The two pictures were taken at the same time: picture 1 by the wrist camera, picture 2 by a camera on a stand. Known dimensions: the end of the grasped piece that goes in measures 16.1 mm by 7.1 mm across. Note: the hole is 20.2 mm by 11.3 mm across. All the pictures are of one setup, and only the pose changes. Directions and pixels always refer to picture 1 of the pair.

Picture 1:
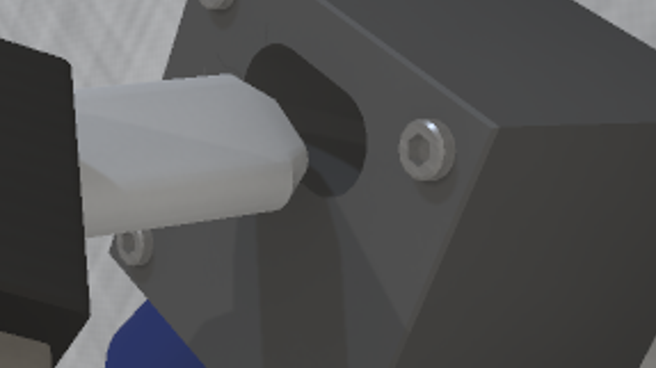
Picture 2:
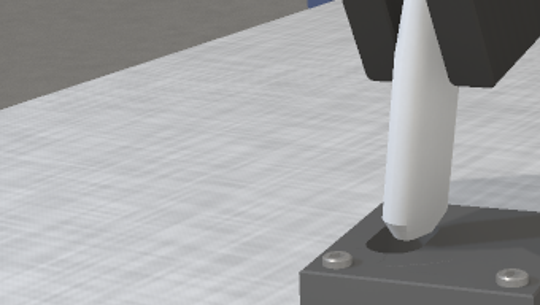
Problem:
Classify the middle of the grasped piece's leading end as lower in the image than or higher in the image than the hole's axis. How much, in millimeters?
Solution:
lower, 1.8 mm
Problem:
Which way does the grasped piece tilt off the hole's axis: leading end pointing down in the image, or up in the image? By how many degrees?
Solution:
up, 4°
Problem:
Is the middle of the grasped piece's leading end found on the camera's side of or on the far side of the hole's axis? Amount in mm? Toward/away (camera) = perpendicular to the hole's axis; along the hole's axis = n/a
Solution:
far side, 1.6 mm
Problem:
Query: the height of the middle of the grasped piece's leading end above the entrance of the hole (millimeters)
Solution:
1.1 mm

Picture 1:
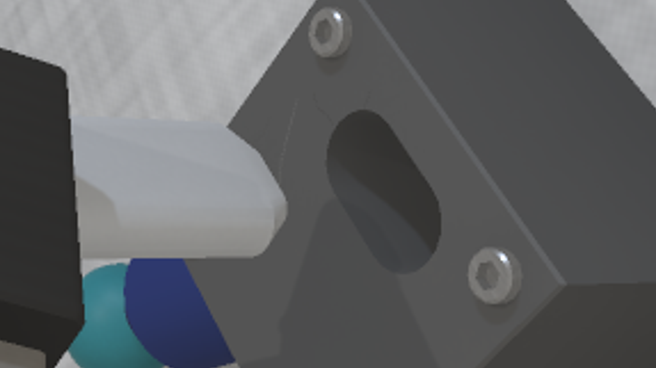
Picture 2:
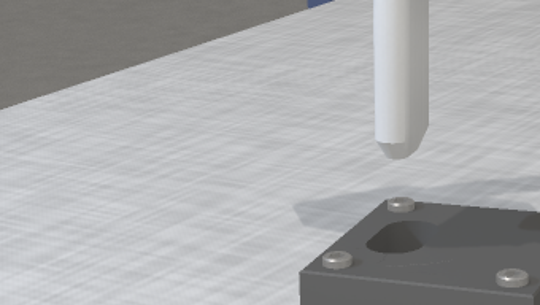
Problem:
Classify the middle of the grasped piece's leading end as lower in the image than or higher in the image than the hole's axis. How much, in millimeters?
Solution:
0.0 mm
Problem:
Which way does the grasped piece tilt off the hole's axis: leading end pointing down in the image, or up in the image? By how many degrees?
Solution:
0°
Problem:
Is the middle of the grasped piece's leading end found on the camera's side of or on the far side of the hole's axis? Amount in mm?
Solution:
0.0 mm
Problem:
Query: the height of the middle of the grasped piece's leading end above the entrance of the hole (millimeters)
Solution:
16.9 mm

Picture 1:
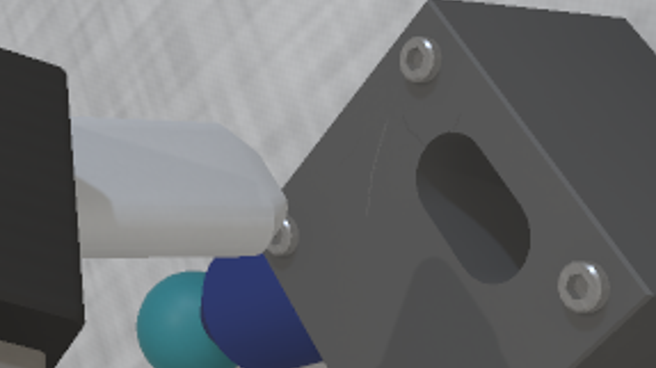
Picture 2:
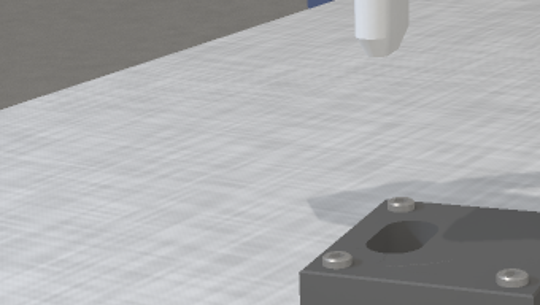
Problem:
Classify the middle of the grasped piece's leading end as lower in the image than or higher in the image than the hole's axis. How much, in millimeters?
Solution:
higher, 1.7 mm
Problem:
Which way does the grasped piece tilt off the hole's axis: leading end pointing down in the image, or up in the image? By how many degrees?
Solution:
0°
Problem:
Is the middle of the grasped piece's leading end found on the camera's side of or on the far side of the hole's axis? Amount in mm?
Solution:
camera's side, 4.3 mm
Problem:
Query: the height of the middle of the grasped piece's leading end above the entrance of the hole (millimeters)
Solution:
35.7 mm

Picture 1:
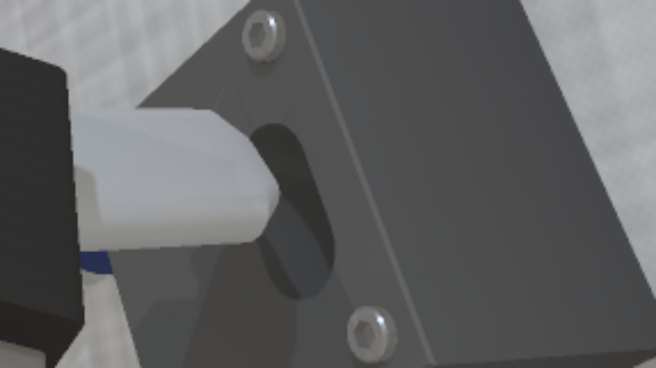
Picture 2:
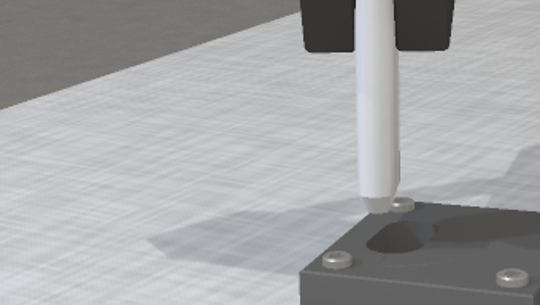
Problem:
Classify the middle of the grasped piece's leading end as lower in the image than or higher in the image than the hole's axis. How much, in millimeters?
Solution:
higher, 3.9 mm
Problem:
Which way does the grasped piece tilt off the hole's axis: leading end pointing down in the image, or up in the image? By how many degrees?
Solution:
up, 2°
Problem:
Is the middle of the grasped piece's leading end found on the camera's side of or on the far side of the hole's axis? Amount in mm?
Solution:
camera's side, 2.3 mm
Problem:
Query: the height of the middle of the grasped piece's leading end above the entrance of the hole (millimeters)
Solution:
6.5 mm

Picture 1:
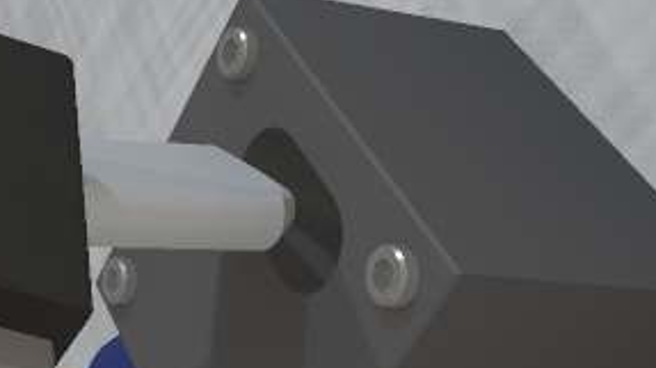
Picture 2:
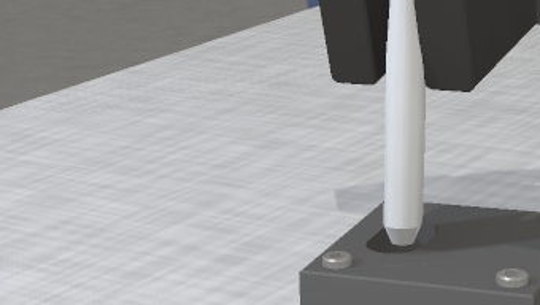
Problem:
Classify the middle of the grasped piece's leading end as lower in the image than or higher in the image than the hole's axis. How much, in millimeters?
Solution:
higher, 0.8 mm
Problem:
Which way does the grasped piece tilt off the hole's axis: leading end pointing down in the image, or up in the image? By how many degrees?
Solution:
up, 3°
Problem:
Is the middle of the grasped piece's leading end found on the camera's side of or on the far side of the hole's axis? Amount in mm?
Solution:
far side, 3.0 mm
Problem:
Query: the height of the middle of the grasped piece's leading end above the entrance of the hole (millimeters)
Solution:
0.6 mm
